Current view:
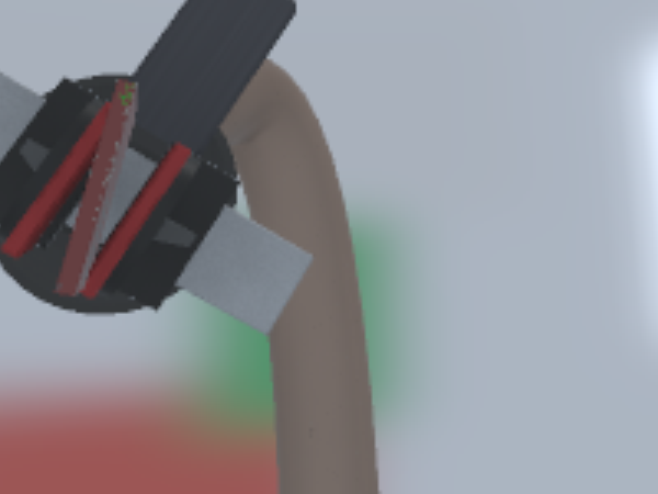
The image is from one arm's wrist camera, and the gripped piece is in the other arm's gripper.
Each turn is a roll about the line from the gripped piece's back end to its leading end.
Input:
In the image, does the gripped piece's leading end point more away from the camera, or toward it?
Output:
Toward

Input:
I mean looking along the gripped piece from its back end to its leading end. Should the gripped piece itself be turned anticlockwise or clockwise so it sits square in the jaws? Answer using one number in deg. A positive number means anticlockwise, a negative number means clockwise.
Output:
+19

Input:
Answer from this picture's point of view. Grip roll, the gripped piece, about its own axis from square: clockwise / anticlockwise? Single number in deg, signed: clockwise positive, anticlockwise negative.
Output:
-19
